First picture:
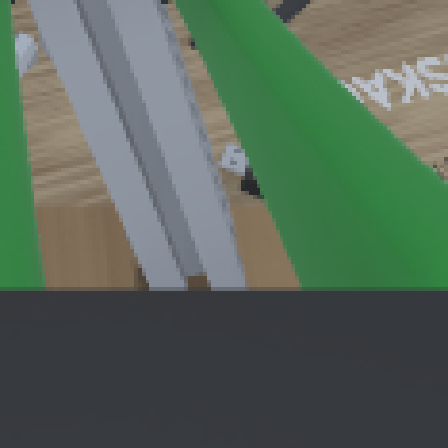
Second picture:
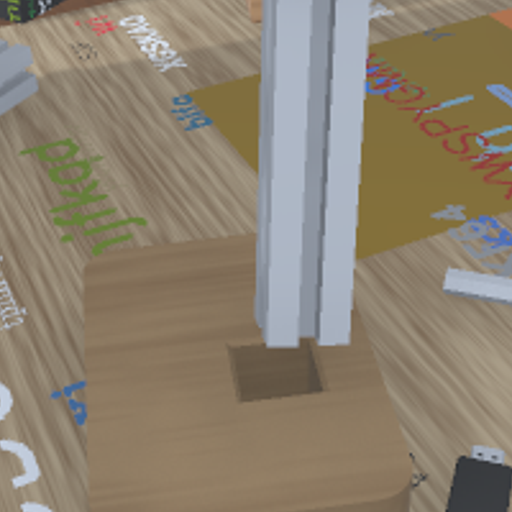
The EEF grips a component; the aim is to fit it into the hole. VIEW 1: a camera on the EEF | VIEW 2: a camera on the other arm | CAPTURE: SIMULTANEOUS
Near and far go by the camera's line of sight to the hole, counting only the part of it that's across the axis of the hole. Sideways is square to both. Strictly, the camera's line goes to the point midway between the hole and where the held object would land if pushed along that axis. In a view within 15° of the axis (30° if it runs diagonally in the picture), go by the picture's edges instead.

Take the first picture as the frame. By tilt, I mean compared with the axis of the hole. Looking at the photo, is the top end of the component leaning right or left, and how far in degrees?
Left, 20°
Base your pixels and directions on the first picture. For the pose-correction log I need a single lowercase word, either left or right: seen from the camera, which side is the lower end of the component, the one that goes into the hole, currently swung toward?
right
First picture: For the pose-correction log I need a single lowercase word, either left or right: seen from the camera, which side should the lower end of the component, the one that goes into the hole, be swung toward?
left
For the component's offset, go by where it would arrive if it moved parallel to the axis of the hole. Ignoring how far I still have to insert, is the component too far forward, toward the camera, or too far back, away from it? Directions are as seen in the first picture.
It's too far back.
